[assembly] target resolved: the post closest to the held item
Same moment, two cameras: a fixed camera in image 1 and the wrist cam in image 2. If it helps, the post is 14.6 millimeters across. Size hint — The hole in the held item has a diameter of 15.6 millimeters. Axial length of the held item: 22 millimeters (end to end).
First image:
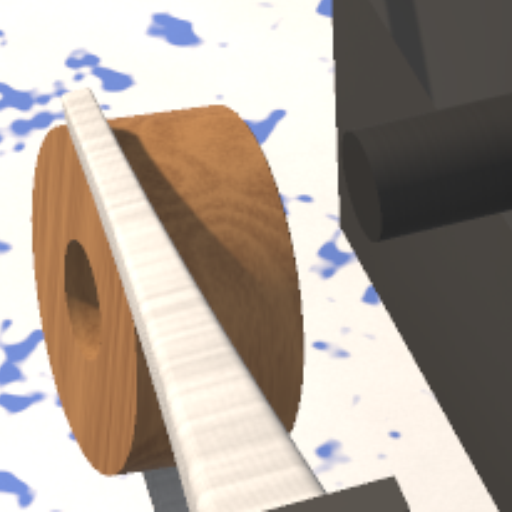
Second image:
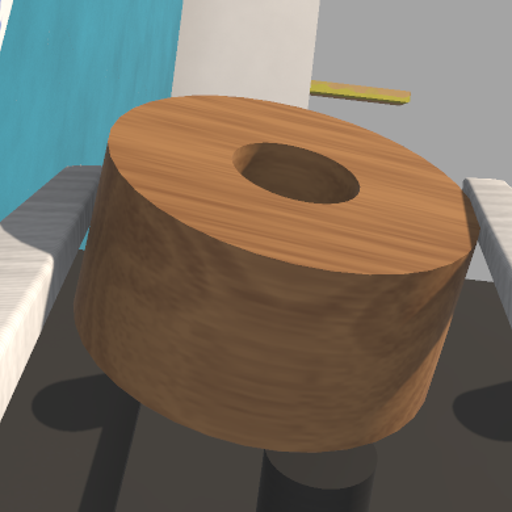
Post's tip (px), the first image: [361, 186]
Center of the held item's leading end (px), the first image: [243, 277]
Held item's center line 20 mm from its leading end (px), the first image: [95, 298]
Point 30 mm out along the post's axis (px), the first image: [137, 239]
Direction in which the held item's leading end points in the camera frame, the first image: [0.97, -0.11, 0.19]
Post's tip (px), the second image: [321, 449]
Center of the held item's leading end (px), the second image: [253, 329]
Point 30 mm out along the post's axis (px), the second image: [352, 239]
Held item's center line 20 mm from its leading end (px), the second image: [292, 185]
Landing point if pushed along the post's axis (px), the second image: [240, 440]
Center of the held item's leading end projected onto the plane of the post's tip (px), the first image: [363, 248]
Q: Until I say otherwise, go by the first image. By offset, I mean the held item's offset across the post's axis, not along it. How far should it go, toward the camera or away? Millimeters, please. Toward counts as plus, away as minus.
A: +7.1 mm
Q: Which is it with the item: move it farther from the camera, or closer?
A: Move it closer to the camera, 7.1 mm.
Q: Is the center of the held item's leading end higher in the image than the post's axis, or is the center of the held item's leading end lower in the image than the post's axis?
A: Lower
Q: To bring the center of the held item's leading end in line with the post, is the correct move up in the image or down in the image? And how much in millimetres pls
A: Up, 7.8 mm
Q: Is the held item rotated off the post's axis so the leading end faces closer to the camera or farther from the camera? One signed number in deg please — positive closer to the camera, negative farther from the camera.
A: -5
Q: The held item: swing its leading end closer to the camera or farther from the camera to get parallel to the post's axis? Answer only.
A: Closer
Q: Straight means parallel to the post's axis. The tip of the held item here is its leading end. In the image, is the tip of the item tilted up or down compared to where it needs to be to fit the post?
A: down
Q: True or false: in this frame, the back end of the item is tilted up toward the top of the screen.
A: True
